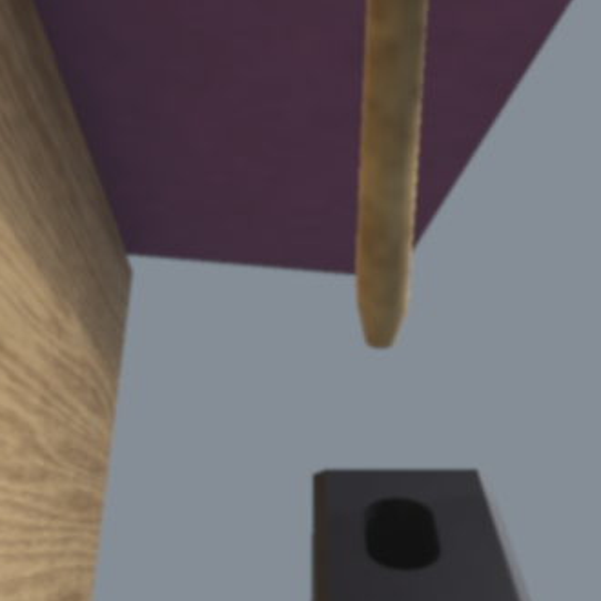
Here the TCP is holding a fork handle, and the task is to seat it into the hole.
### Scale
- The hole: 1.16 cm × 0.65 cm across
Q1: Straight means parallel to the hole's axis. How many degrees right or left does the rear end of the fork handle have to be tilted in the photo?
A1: 2° left.
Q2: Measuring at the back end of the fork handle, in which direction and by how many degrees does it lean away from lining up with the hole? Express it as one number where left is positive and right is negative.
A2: -2°
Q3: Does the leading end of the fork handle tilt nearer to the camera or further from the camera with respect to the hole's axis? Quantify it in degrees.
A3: 4 deg further
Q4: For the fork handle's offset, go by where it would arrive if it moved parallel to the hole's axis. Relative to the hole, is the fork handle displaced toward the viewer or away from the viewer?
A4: Away from the viewer
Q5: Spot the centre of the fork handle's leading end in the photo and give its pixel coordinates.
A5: x=378, y=335
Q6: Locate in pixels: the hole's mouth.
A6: x=400, y=531
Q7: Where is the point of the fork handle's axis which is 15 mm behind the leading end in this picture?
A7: x=386, y=181
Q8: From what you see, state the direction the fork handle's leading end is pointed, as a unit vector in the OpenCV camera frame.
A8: [-0.03, 0.93, 0.36]
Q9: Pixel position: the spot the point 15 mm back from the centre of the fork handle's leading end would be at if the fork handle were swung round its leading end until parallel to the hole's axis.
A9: x=382, y=178
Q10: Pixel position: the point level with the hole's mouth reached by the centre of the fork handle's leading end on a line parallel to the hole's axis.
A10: x=375, y=472
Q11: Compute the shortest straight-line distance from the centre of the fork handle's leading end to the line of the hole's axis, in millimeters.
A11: 10.7
